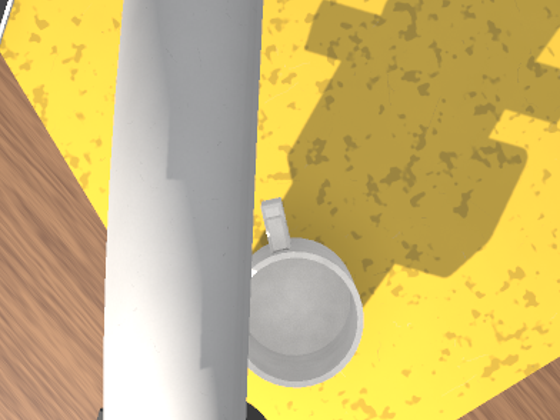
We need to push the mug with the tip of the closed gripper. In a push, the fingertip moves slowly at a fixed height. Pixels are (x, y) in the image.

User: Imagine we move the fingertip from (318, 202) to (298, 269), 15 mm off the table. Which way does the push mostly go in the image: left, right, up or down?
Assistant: down

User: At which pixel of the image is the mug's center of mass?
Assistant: (293, 297)

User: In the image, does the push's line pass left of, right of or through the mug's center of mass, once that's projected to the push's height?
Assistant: Through it

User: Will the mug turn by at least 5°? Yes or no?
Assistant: No
